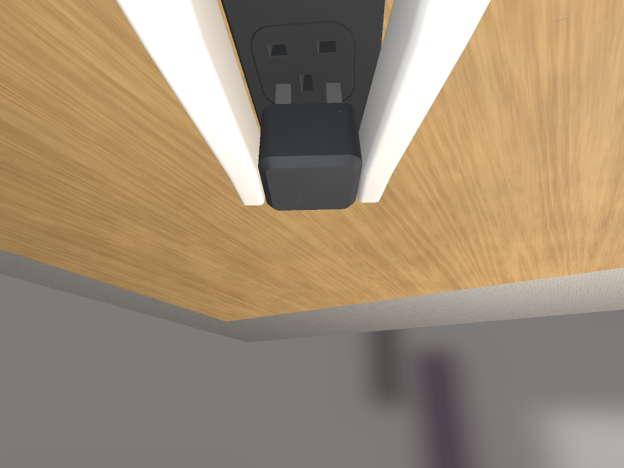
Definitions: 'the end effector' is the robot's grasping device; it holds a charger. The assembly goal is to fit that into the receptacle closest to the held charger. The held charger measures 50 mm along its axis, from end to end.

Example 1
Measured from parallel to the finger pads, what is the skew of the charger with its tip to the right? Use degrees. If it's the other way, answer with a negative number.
0
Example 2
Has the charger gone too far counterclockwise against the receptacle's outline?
No
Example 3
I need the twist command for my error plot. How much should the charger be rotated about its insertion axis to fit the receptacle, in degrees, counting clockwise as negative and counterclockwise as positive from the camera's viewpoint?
5°
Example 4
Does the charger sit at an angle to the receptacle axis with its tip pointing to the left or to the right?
Left
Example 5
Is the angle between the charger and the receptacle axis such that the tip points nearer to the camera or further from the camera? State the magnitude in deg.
Nearer, 1°
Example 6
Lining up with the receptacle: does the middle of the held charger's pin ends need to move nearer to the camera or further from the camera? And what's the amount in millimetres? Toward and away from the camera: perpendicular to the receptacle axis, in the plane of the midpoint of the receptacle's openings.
Nearer, 9.0 mm
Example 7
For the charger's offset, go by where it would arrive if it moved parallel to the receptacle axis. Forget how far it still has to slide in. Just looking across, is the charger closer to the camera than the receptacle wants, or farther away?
farther away
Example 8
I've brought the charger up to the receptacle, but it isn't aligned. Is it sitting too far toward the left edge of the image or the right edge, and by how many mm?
The right edge, 3.5 mm
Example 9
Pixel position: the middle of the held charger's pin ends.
x=308, y=104
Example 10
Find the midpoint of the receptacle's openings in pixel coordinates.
x=304, y=69
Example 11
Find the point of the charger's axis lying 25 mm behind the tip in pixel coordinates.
x=309, y=143
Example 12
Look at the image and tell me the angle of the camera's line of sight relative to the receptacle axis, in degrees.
34°
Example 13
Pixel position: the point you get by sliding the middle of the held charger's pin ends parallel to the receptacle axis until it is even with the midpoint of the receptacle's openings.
x=310, y=86
